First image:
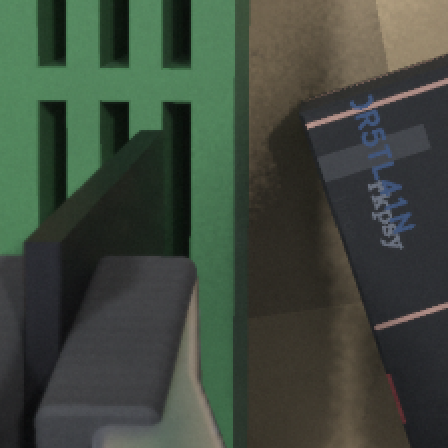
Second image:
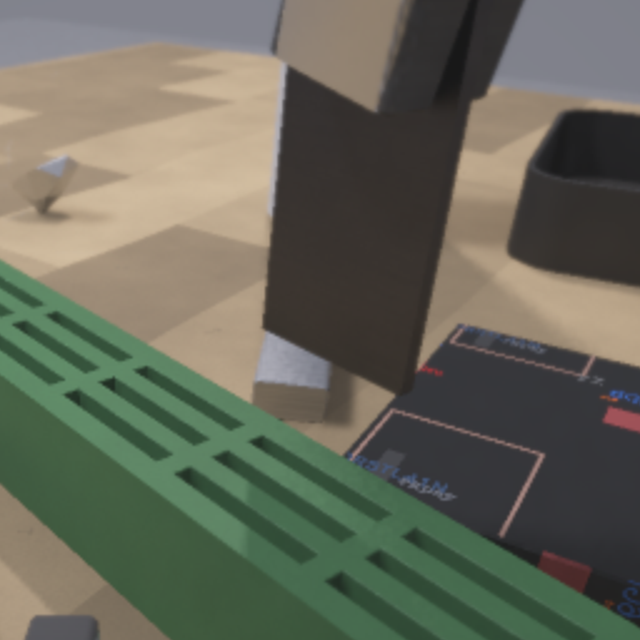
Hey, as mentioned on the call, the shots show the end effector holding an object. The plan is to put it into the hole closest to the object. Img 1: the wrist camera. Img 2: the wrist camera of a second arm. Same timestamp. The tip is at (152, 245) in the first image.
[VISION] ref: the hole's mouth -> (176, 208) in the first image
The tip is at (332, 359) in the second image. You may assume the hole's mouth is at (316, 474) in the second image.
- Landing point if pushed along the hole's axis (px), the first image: (175, 208)
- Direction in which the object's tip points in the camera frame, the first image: [0.01, -0.06, 1.00]
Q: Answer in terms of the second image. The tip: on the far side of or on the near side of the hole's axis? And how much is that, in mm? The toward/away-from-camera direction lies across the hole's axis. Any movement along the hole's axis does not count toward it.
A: Near side, 0.1 mm
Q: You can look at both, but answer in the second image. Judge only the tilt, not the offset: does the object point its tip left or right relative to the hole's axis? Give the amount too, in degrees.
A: 0°
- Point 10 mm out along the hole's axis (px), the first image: (166, 224)
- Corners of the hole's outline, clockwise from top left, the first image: (162, 102), (190, 102), (190, 313), (162, 312)
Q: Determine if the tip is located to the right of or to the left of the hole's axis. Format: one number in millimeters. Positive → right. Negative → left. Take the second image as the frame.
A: -0.1
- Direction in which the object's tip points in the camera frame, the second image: [-0.02, 0.84, 0.55]
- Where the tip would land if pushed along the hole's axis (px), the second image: (315, 475)
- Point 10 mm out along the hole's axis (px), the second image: (323, 424)
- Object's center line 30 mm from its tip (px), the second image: (360, 160)
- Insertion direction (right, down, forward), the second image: [-0.02, 0.84, 0.55]
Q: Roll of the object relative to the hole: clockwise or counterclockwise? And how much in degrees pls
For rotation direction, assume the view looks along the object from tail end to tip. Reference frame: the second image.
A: 0°
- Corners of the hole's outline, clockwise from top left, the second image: (248, 441), (263, 434), (393, 512), (377, 521)
